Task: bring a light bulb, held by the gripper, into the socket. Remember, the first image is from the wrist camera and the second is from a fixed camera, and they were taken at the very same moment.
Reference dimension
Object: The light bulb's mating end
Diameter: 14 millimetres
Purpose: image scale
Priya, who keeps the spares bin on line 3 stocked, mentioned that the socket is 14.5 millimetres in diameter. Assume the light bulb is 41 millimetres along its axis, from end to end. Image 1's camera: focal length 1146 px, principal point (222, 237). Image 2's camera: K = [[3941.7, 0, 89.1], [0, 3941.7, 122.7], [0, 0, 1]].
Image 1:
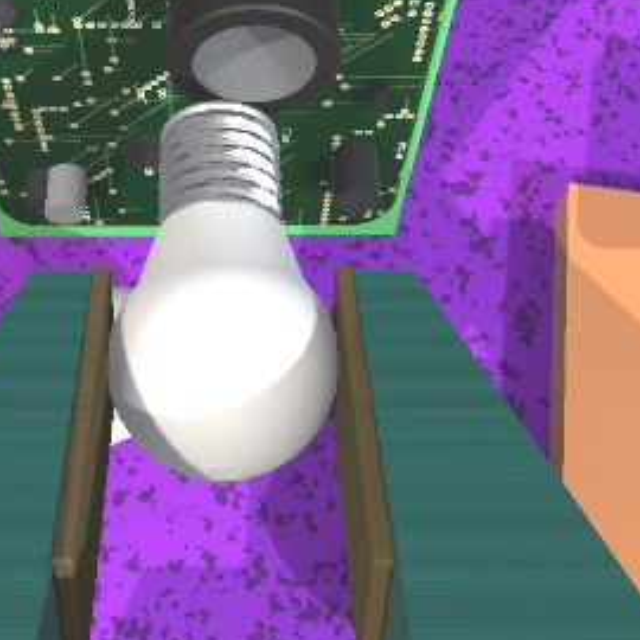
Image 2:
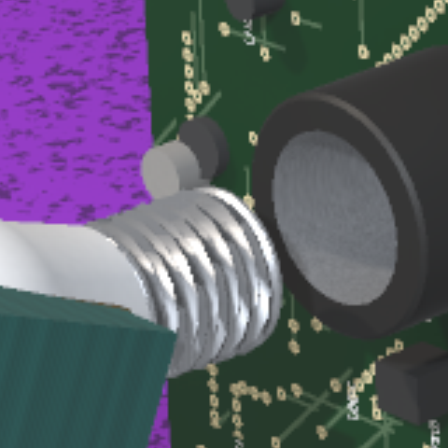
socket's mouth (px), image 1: (254, 65)
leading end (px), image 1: (219, 134)
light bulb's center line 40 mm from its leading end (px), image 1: (224, 463)
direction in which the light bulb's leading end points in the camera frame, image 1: [-0.02, -0.85, 0.53]
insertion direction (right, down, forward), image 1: [-0.01, -0.87, 0.49]
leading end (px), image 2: (228, 266)
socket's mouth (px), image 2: (333, 218)
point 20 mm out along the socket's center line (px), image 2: (142, 291)
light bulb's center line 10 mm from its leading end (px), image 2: (132, 299)
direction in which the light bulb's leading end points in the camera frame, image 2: [0.77, -0.23, 0.60]
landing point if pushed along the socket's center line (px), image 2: (300, 239)
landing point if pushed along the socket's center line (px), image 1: (218, 81)

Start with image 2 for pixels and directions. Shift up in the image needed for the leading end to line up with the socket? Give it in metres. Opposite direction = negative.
0.0006

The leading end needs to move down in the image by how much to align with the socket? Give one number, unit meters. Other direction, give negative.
-0.0006

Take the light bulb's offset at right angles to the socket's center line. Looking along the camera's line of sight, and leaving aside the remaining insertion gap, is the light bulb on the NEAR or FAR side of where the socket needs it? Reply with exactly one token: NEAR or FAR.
FAR

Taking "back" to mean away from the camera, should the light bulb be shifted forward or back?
forward

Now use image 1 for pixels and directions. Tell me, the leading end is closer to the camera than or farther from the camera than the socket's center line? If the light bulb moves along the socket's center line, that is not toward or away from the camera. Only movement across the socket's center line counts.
farther

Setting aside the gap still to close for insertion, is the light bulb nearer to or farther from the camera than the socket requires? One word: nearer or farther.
farther
